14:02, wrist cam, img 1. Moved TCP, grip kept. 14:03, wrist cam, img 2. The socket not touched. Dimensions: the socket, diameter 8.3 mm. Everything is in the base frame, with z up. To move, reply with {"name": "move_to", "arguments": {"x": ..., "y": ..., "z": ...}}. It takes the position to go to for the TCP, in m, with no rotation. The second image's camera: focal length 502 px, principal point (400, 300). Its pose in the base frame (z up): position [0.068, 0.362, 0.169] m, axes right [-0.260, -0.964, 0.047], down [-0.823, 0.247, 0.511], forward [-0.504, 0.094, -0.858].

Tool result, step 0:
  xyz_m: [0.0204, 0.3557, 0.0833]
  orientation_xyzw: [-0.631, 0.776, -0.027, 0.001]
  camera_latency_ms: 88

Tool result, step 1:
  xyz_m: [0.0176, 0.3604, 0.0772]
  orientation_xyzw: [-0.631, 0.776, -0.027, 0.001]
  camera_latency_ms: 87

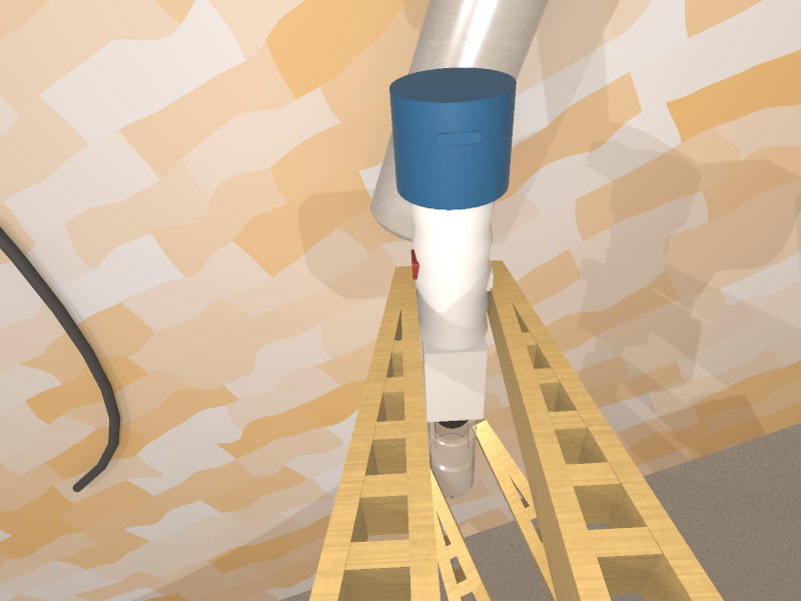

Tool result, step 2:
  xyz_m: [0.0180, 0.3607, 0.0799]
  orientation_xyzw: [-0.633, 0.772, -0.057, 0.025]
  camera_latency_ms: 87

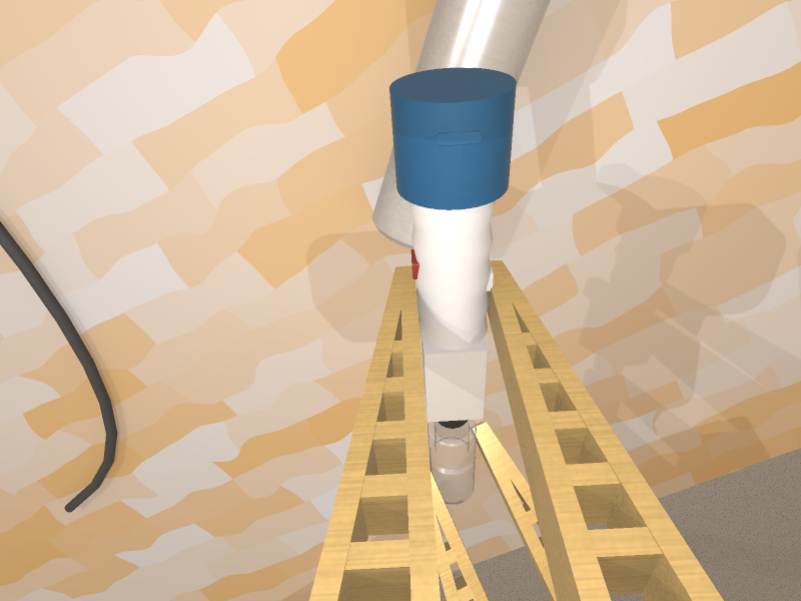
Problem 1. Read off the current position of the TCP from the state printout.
[0.0180, 0.3607, 0.0799]
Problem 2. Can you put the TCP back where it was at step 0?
{"name": "move_to", "arguments": {"x": 0.0204, "y": 0.3557, "z": 0.0833}}
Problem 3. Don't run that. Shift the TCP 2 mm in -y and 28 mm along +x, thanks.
{"name": "move_to", "arguments": {"x": 0.0460, "y": 0.3587, "z": 0.0799}}
